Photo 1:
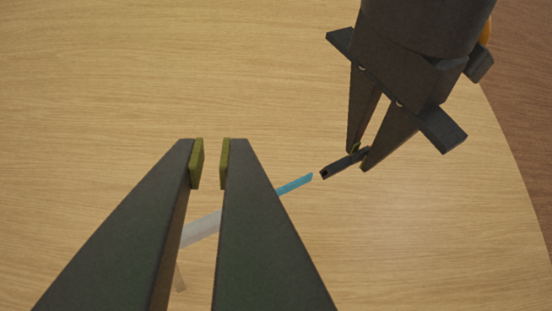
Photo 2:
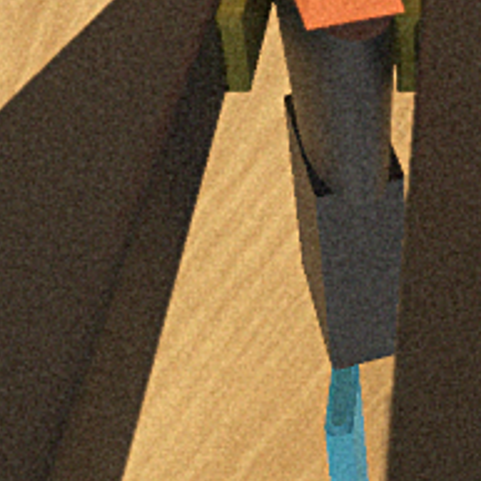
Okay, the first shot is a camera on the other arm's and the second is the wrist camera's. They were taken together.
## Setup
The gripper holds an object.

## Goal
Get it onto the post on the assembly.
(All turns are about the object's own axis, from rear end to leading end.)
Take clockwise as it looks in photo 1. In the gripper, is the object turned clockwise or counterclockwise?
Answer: clockwise
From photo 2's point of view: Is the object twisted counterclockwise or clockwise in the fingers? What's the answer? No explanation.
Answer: counterclockwise
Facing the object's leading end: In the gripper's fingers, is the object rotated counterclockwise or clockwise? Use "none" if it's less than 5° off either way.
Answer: clockwise
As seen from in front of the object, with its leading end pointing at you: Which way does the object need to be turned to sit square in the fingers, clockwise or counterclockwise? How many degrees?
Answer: counterclockwise, 18.5°
